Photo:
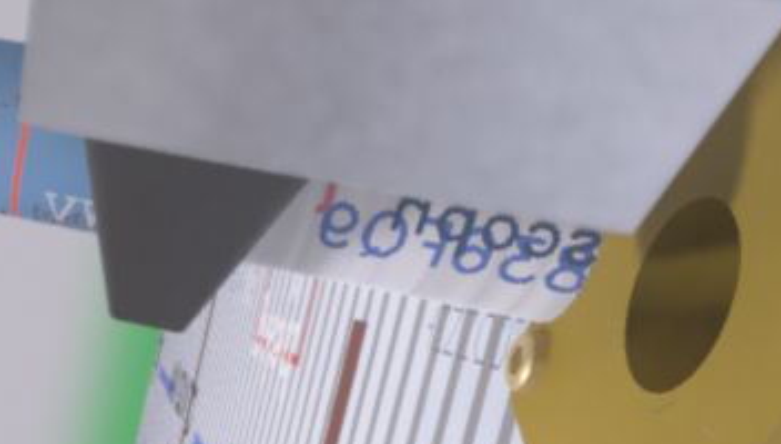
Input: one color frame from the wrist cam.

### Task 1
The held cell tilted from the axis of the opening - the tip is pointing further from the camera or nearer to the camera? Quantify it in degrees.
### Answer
1° nearer

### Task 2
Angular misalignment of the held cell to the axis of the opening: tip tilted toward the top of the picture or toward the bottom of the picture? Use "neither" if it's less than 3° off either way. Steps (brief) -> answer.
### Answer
Tip at [570, 233]
30 mm back along its center line: [182, 161]
If it were straight, that would be at [182, 164]
The difference has a component of 2.8 px toward the top of the picture
At about 12.45 px/mm, that's 2.8 / 12.45 = 0.2 mm
Its rear end leans asin(0.2 / 30) = 0° that way
So: neither

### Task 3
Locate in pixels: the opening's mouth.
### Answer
[677, 295]

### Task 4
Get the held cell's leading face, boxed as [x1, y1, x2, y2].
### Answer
[529, 141, 618, 323]

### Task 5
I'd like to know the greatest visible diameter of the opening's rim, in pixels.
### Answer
205

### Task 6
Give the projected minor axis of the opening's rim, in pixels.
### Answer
100

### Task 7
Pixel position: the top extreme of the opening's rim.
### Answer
[709, 196]

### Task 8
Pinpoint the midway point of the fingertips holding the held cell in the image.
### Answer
[163, 236]

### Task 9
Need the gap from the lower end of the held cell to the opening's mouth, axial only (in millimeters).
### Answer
7.7

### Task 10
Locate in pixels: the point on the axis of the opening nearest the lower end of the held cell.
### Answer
[569, 275]

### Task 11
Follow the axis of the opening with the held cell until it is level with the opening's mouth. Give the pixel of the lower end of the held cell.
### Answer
[678, 252]
